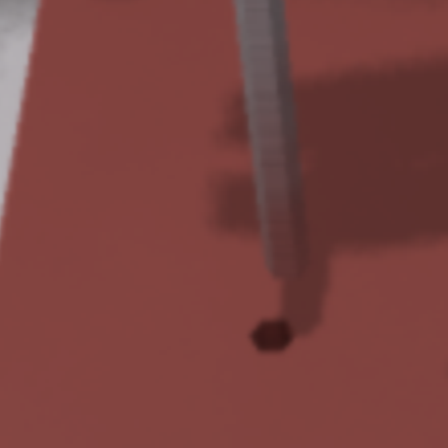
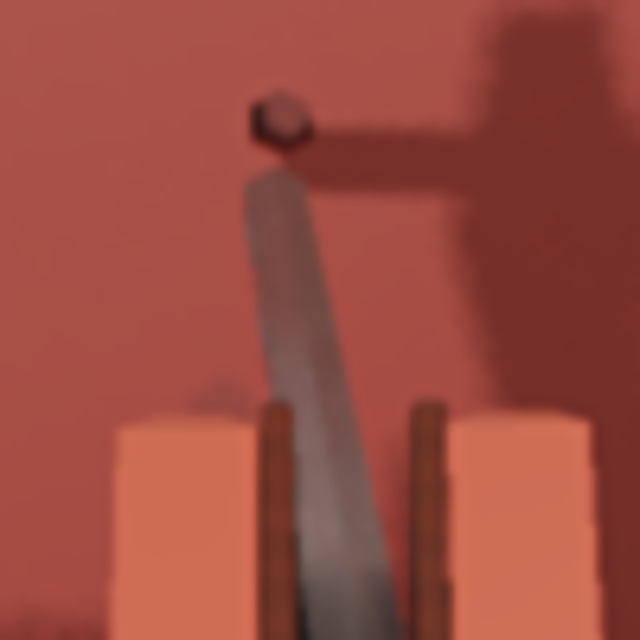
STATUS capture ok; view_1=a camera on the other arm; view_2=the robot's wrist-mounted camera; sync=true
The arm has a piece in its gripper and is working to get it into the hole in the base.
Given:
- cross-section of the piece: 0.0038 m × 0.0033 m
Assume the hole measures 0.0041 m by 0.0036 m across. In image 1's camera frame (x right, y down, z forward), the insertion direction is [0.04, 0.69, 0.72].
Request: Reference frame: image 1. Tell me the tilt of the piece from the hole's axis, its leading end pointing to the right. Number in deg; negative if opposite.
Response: -1
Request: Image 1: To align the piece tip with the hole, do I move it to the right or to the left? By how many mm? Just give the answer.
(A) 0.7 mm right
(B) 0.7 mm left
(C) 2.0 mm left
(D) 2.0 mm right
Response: C
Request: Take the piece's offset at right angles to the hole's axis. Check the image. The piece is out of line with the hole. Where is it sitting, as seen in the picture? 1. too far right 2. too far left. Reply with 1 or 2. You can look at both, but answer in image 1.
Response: 1
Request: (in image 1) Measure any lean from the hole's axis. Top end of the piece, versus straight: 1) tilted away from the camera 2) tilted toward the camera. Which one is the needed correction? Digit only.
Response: 2
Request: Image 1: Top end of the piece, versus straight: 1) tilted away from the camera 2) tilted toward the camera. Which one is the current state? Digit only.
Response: 1
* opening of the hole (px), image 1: (272, 335)
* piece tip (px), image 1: (287, 266)
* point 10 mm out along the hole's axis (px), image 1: (262, 257)
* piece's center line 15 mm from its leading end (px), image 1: (273, 134)
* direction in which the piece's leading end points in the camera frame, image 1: [0.04, 0.73, 0.68]
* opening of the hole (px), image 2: (280, 124)
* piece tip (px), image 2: (274, 198)
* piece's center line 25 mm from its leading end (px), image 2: (296, 325)
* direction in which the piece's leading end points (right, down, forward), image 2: [-0.06, -0.29, 0.96]
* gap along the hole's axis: 9.2 mm
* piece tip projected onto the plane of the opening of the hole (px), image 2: (276, 159)
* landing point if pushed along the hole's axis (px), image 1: (296, 338)
